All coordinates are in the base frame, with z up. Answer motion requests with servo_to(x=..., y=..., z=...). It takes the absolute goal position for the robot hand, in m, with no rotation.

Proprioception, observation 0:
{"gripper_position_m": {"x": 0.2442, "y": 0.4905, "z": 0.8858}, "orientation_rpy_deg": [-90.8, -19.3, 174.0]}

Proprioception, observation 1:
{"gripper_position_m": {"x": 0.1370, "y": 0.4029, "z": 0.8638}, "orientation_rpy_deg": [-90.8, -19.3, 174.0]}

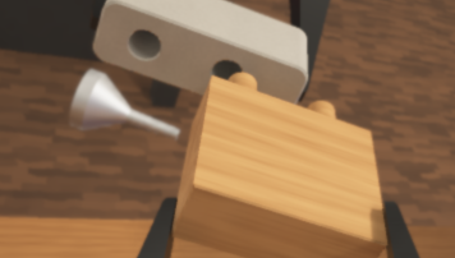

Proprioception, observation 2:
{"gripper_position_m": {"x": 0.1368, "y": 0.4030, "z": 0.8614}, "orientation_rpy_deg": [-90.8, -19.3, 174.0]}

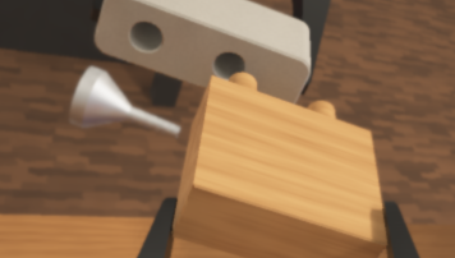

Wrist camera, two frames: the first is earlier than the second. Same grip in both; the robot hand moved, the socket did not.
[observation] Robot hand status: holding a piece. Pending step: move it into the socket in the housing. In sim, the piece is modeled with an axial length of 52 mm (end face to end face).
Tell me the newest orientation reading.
[-90.8, -19.3, 174.0]
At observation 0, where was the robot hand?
{"x": 0.2442, "y": 0.4905, "z": 0.8858}
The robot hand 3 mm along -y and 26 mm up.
servo_to(x=0.1368, y=0.4000, z=0.8874)
